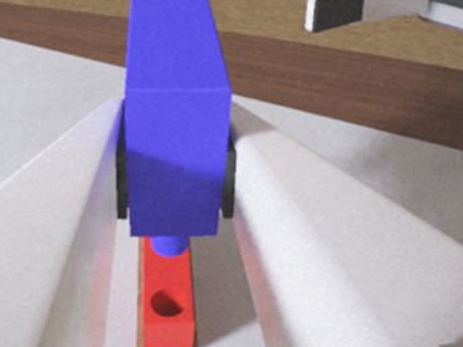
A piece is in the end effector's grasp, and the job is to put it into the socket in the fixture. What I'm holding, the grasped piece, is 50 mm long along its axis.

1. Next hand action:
It's lined up and straight, so push it straight in.

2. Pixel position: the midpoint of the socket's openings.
[166, 253]

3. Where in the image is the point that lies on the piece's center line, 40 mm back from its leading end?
[171, 57]

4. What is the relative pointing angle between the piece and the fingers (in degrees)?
73 degrees

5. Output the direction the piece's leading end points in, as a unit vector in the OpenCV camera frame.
[0.00, 0.86, 0.51]

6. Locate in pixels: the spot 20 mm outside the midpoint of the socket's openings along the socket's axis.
[167, 204]

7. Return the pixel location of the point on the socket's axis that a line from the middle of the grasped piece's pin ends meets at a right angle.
[168, 193]

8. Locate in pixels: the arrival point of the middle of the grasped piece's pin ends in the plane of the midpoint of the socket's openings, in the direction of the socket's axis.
[166, 253]
